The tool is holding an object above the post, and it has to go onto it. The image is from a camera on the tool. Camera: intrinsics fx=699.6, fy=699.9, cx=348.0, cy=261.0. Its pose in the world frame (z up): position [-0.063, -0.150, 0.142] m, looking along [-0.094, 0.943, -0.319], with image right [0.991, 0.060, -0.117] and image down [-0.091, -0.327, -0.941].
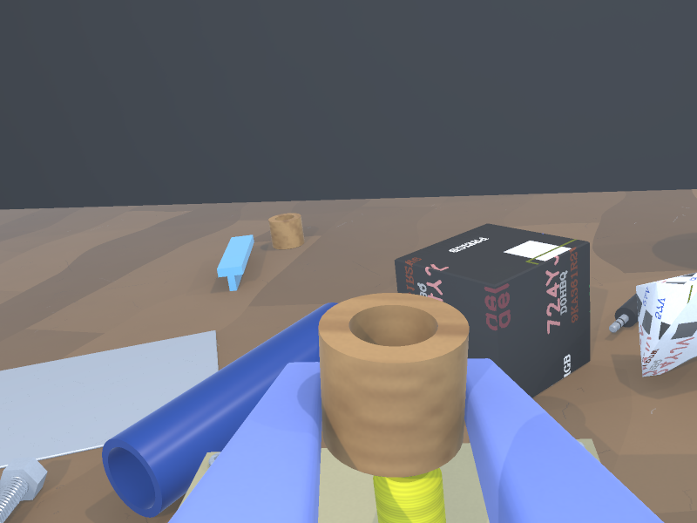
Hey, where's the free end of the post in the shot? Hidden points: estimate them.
[406, 467]
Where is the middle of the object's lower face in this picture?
[392, 432]
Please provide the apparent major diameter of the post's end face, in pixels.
48
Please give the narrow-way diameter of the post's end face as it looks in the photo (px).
29
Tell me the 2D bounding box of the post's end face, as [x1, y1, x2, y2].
[382, 453, 430, 482]
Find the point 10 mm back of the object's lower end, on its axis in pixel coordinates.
[393, 379]
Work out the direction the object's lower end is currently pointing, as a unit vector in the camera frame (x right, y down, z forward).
[0.02, 0.92, 0.38]
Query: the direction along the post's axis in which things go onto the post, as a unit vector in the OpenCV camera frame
[0.12, 0.94, 0.32]
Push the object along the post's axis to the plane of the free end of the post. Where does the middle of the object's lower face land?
[396, 466]
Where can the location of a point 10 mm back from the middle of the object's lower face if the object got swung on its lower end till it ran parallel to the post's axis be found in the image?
[386, 377]
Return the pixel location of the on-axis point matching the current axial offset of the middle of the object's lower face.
[402, 433]
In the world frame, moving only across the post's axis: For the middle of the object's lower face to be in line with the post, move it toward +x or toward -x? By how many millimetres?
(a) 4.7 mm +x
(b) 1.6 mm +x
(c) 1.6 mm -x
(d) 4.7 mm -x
b
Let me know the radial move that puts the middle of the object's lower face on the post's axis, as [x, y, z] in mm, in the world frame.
[1.6, -0.5, 0.0]
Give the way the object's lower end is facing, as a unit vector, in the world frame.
[-0.10, 0.06, -0.99]
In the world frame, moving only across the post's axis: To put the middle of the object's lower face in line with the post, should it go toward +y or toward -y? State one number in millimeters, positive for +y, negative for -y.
-0.5
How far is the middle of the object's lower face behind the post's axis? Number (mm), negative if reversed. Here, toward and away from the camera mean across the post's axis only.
0.6
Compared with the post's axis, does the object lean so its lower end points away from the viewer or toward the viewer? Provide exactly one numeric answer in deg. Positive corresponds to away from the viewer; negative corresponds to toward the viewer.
4
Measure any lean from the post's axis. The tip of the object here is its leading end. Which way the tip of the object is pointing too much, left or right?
It points too much to the left.
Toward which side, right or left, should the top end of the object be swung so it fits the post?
left
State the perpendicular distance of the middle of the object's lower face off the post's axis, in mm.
1.7
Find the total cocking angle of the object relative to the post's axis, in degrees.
7
